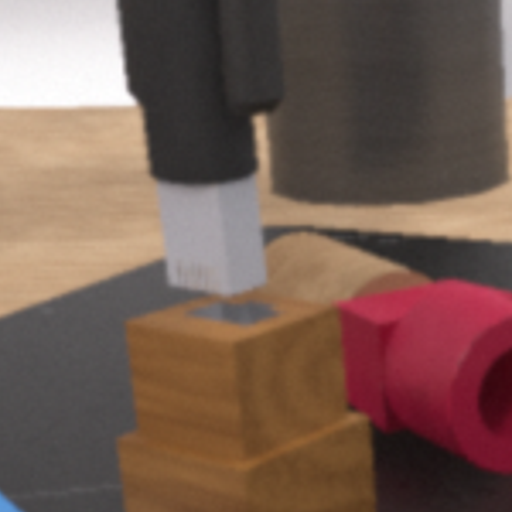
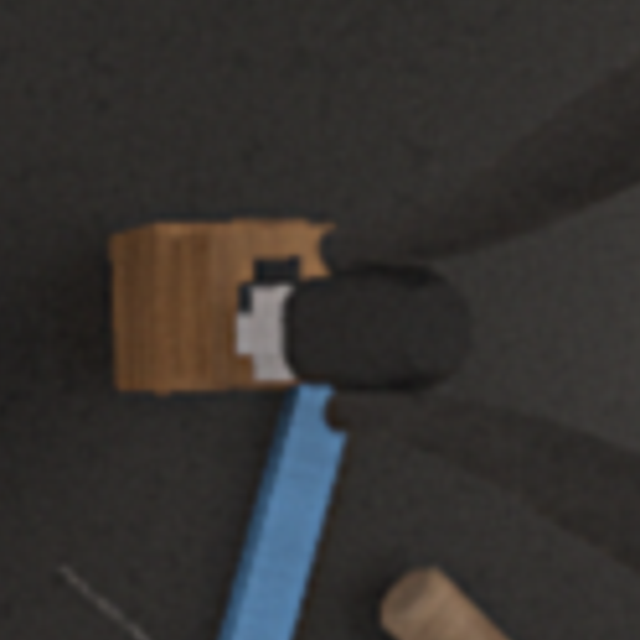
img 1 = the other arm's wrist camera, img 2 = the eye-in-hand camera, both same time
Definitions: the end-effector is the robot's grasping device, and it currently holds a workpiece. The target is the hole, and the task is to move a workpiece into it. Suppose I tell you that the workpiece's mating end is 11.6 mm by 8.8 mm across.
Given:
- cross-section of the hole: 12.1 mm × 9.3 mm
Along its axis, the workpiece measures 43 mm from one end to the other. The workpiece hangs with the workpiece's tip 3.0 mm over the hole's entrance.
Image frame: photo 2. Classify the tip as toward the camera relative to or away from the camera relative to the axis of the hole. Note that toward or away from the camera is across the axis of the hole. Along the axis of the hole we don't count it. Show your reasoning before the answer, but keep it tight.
Photo 2: tip at (275, 333), hole at (278, 301)
Photo 1: tip at (218, 285), hole at (233, 313)
Let g be the gap along the axis, d the offset away from photo 2's camera, and s the offset downward in photo 2
s ≈ 4.2 mm
In photo 2 it looks -0.7 mm out along the axis: 0.38 g + 0.93 d - 0.02 s = -0.7
In photo 1 it looks 4.0 mm out along the axis: 0.97 g - 0.18 d + 0.19 s = 4.0
Solving: g = 3.0 mm, d = -1.9 mm
Answer: Toward
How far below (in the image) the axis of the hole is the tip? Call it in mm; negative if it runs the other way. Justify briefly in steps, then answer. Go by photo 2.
Tip at (275, 333), hole at (278, 301)
Gap along the axis ≈ 3.0 mm
Pushed straight in, it lands at (267, 333)
Its miss has a component of 31.2 px down in the image
Scale that way ≈ 7.49 px/mm
Offset = 31.2 / 7.49 = 4.2 mm
Answer: 4.2
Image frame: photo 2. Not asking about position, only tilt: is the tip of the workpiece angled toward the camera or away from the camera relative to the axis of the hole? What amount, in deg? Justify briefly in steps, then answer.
If it were straight, the workpiece would be seen about 22° from end-on
It's seen about 23° from end-on
Its rear end leans 23 - 22 = 1° away from the camera, so its tip points toward the camera
Answer: 1 degree toward
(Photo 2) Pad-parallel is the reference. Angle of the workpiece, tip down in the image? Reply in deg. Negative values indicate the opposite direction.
0
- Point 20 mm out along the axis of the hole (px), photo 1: (218, 164)
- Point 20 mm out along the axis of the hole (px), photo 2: (340, 296)
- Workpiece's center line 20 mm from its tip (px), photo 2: (341, 331)
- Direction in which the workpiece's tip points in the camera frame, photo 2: [-0.24, -0.01, 0.97]
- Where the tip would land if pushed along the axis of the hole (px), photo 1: (220, 306)
